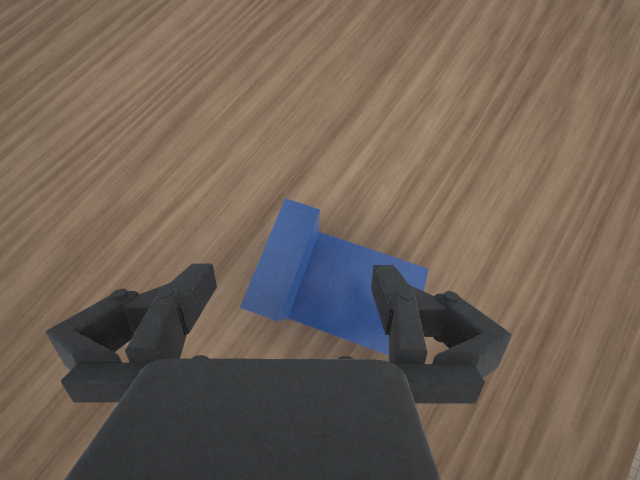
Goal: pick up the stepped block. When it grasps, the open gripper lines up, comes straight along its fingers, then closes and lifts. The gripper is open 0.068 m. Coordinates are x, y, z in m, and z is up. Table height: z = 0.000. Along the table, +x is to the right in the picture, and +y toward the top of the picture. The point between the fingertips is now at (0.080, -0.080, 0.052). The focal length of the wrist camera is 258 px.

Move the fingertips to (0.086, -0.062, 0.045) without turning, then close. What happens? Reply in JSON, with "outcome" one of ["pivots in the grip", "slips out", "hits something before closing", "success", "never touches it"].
{"outcome": "success"}
